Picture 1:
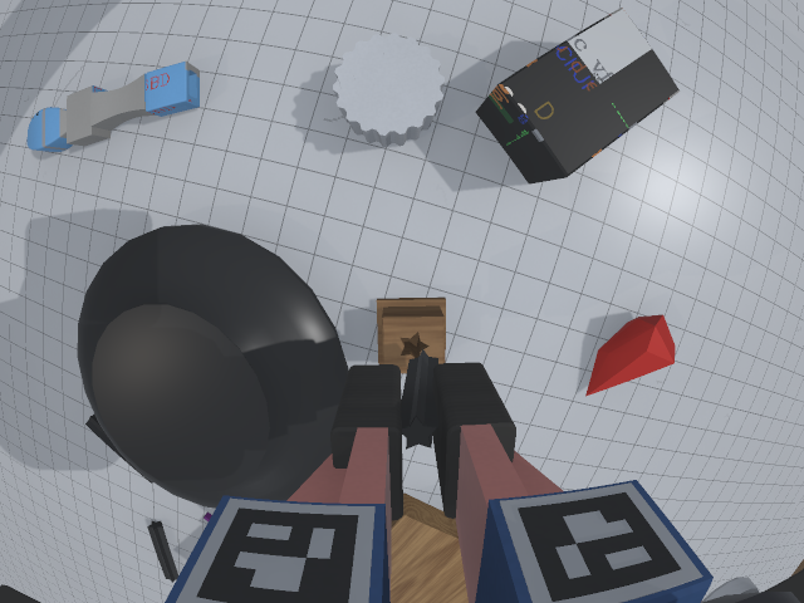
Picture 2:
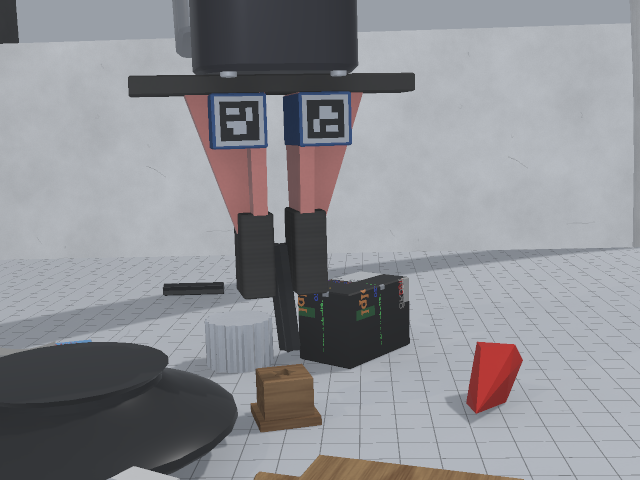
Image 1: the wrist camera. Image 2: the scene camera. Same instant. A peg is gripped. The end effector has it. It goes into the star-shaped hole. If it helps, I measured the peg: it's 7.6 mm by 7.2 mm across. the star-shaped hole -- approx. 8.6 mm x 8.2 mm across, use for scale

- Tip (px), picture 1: (424, 363)
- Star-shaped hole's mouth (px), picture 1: (413, 346)
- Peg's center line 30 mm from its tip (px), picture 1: (419, 417)
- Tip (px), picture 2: (291, 349)
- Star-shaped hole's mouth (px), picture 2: (283, 372)
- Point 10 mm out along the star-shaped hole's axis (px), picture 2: (282, 344)
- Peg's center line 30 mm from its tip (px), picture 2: (280, 263)
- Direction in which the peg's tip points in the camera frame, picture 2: [0.12, 0.98, 0.16]
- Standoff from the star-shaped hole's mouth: 8 mm
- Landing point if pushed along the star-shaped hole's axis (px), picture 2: (291, 373)
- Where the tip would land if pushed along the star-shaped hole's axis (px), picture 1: (422, 352)
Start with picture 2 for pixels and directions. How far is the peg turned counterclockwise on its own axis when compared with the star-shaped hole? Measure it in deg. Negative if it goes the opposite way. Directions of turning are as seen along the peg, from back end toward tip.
22
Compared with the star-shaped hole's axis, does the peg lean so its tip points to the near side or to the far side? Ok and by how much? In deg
Far side, 1 degree
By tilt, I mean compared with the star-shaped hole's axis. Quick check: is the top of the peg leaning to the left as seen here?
Yes.
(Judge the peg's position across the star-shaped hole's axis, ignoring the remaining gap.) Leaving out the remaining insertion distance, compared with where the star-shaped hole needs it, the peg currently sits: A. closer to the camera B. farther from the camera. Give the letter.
A
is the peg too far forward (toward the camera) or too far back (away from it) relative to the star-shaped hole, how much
too far forward, 1 mm
